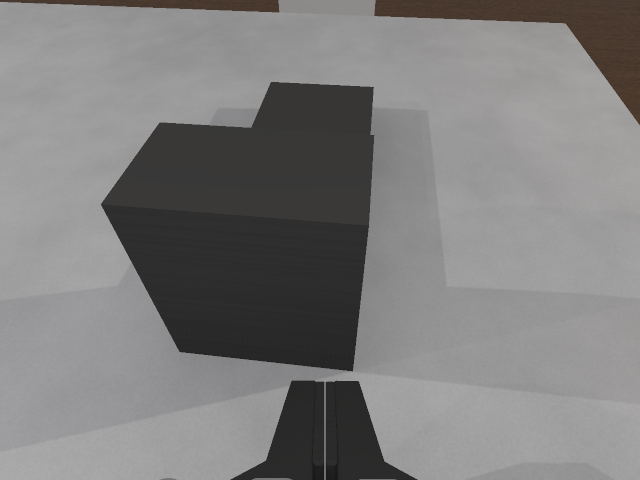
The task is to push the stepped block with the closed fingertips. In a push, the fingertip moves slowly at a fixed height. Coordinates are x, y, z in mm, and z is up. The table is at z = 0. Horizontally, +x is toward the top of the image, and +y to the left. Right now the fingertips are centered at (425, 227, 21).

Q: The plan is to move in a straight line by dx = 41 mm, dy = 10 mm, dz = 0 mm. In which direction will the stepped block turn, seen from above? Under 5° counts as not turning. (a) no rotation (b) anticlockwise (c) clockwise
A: a
